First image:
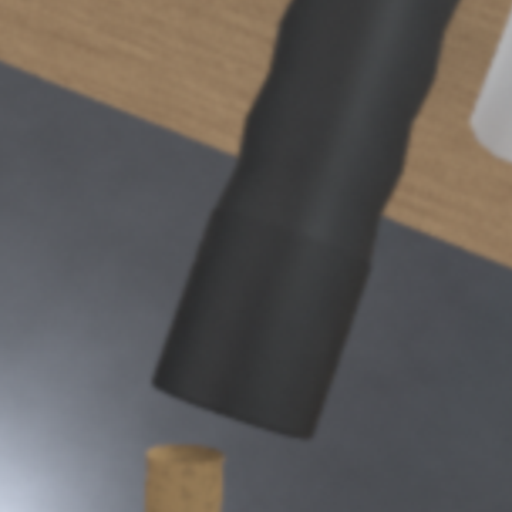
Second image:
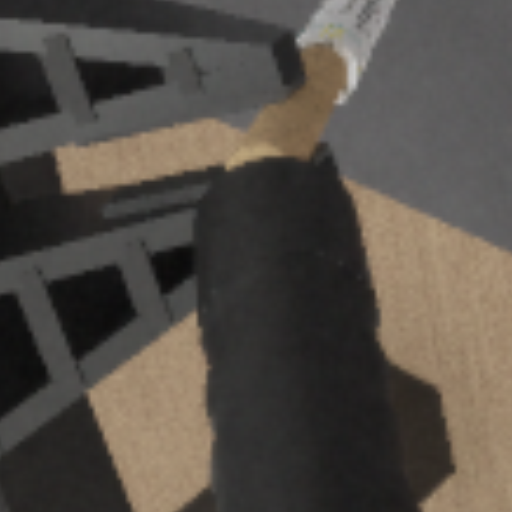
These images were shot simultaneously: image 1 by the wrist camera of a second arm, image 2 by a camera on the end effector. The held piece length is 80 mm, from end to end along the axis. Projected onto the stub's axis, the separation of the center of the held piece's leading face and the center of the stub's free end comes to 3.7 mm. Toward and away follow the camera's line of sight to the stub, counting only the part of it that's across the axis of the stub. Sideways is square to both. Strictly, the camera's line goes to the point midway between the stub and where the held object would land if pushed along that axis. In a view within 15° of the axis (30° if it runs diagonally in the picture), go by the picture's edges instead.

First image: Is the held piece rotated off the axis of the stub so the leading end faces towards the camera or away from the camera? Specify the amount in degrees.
Towards, 8°
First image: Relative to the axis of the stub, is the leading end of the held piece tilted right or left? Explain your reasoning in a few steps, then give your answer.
Leading end at x=231, y=412
30 mm back along its center line: x=343, y=92
If it were straight, that would be at x=246, y=64
The difference has a component of 100.4 px right
At about 11.53 px/mm, that's 100.4 / 11.53 = 8.7 mm
Its back end leans asin(8.7 / 30) = 17° that way, so its leading end points left
Answer: Left
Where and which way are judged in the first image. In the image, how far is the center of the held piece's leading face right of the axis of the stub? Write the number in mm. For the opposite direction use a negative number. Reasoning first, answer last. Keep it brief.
Leading end at x=231, y=412, stub at x=185, y=453
Gap along the axis ≈ 3.7 mm
Pushed straight on, it lands at x=229, y=452
Its miss has a component of 44.4 px right
Scale that way ≈ 11.44 px/mm
Offset = 44.4 / 11.44 = 3.9 mm
Answer: 3.9
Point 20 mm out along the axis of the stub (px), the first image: x=194, y=224
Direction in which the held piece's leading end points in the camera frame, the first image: [-0.33, 0.94, -0.03]
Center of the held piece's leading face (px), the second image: x=276, y=225
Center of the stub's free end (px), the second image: x=259, y=177
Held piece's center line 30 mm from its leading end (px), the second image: x=305, y=432
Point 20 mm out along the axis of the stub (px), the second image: x=217, y=250
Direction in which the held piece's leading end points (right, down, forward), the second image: [-0.25, -0.51, 0.82]
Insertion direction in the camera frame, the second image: [-0.04, -0.31, 0.95]
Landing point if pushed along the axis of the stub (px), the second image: x=282, y=212
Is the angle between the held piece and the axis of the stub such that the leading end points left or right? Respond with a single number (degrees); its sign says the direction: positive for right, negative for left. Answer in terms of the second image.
-18
